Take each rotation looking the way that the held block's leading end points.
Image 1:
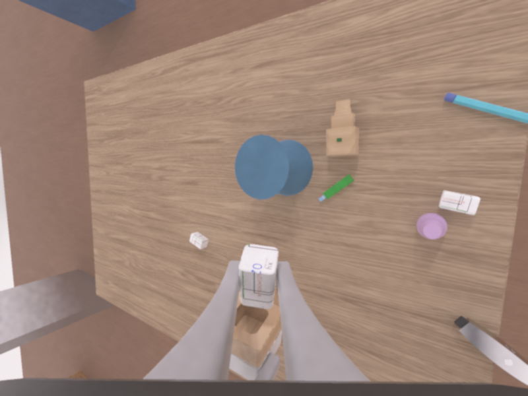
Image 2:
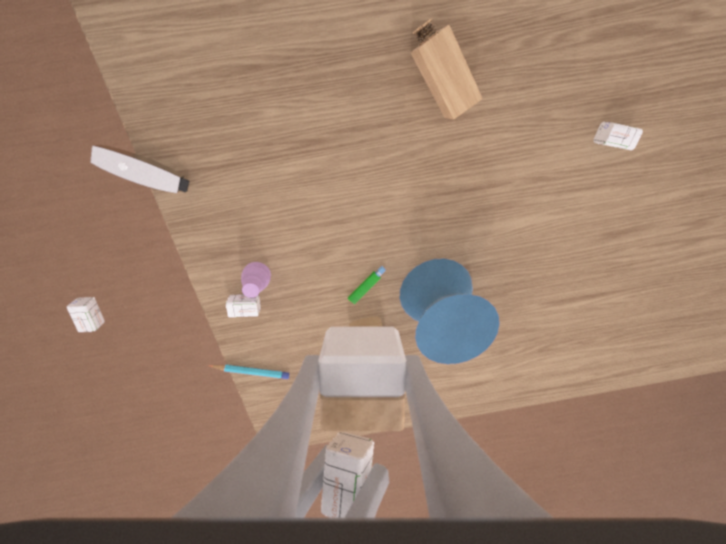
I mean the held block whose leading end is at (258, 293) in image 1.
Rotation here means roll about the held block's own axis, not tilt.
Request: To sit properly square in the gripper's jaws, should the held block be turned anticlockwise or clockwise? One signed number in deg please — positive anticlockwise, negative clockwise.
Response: +9.0

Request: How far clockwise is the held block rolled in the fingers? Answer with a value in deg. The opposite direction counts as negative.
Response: +9.0
